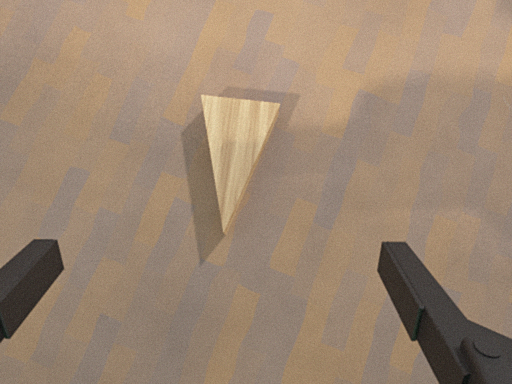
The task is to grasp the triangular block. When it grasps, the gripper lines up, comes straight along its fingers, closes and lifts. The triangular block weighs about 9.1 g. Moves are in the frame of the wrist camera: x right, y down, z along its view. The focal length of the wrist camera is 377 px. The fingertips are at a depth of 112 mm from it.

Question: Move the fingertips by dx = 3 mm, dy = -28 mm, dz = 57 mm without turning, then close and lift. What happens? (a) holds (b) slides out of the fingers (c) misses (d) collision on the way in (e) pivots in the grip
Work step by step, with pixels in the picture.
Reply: Open fingertips: (134, 171) and (344, 172)
Their height above the table: 10 mm
Way in: clear.
The fingers overlap it by 9 mm from their tips.
Width at the pads: 18 mm
Once gripped, the pads press on it about 15° from head-on.
Weight: about 9.1 g
Center of mass: (235, 146)
The pads can hold that.
Answer: a

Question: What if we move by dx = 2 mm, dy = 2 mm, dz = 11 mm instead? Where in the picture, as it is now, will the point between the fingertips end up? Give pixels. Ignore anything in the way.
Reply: (230, 257)

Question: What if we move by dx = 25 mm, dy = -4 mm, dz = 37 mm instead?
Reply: (291, 228)

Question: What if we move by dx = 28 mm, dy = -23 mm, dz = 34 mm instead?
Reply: (301, 180)

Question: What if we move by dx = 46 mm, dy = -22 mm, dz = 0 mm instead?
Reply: (374, 179)

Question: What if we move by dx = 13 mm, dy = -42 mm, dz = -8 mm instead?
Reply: (265, 107)

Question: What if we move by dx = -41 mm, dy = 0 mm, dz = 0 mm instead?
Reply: (83, 255)

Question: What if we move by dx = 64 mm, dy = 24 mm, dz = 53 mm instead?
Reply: (378, 290)
